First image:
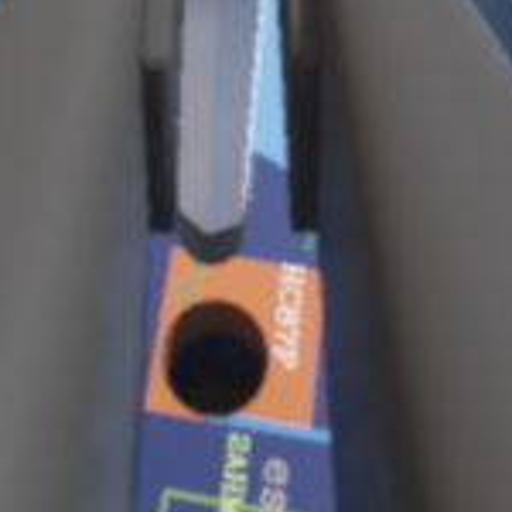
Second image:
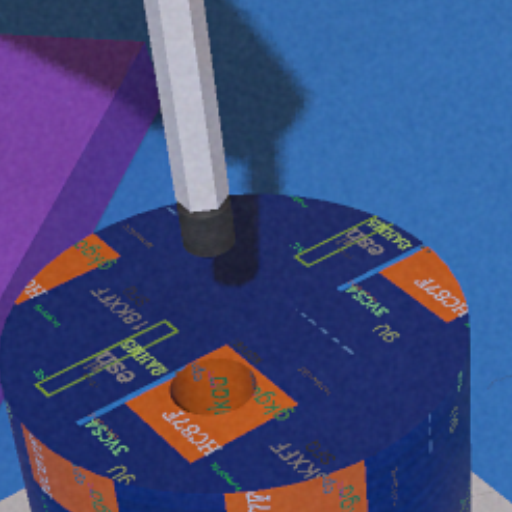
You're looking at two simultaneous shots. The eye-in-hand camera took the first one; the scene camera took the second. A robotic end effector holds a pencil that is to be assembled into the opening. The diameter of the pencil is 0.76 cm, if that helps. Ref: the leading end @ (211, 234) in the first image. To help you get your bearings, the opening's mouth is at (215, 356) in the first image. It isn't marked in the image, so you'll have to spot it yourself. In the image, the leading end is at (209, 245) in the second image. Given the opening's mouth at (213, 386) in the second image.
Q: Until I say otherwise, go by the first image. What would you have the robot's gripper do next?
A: Swing the pencil's back end 2 deg left, pivoting on its leading end. Move the pencil 3.6 mm towards the camera. Then push it straight in.
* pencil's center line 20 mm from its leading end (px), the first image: (215, 150)
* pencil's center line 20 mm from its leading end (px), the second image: (193, 134)
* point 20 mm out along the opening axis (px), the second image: (199, 287)
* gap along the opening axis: 29.7 mm
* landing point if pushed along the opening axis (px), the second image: (229, 396)
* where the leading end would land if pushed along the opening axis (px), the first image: (215, 325)
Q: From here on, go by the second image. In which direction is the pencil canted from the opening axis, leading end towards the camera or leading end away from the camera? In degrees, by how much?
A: 2 deg away
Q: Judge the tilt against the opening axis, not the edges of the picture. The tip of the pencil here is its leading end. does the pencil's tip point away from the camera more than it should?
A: yes
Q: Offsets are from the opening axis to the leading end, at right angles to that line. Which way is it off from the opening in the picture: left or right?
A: Right
